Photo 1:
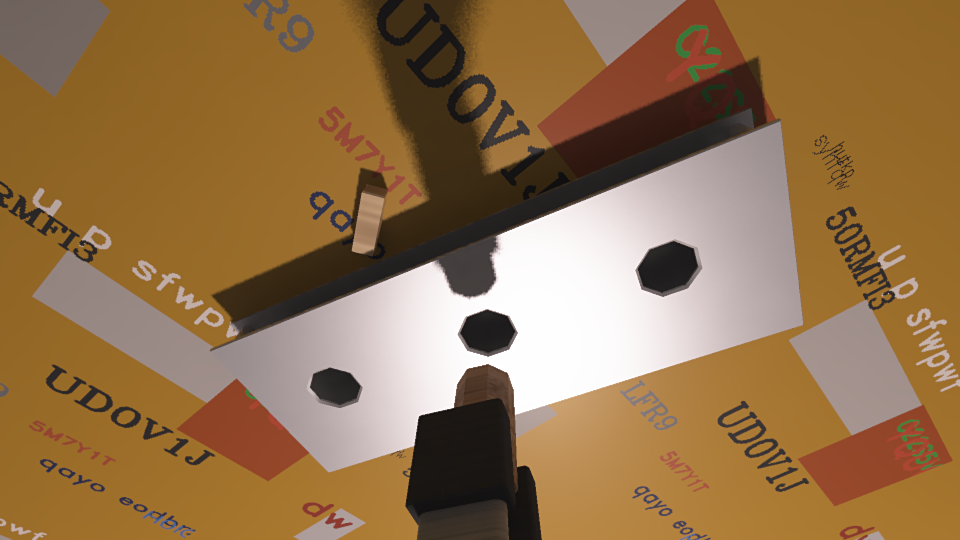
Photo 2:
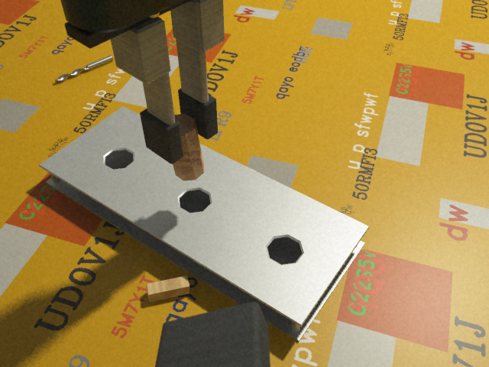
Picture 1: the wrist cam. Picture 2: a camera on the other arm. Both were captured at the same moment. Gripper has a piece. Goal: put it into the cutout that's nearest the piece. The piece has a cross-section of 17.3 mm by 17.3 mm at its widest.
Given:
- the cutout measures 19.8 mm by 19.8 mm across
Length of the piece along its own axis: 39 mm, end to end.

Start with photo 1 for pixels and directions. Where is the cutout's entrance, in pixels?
x=487, y=333
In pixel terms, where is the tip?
x=485, y=385
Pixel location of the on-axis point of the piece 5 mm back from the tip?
x=485, y=396
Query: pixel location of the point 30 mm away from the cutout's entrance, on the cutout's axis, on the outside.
x=489, y=391
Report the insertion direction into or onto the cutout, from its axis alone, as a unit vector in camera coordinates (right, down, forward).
[0.00, -0.50, 0.86]
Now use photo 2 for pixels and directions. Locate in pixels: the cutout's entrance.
x=194, y=200
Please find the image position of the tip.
x=190, y=170
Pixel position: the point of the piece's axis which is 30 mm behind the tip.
x=181, y=136
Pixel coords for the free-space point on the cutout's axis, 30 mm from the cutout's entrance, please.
x=191, y=167
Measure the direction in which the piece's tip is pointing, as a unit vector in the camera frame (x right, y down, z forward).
[0.07, 0.63, 0.78]
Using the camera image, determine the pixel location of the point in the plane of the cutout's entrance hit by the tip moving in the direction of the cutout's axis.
x=193, y=201
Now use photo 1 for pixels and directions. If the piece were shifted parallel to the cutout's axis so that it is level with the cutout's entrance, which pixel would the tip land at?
x=484, y=330
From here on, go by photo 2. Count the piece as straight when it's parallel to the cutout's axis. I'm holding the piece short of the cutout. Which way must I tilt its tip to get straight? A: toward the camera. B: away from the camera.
A
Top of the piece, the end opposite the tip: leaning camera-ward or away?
Camera-ward
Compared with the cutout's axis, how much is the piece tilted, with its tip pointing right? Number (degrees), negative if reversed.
4
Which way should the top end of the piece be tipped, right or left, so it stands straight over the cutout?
It should be tipped right.
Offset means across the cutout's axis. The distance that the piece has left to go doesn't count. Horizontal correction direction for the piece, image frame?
right
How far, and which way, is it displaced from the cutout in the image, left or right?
0.9 mm left
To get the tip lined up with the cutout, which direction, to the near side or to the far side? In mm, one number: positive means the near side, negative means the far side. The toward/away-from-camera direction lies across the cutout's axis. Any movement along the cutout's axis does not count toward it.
-1.6
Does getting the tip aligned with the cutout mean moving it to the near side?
no
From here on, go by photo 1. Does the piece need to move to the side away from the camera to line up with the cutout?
Yes
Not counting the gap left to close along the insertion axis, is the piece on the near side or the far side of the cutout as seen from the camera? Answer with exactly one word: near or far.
near
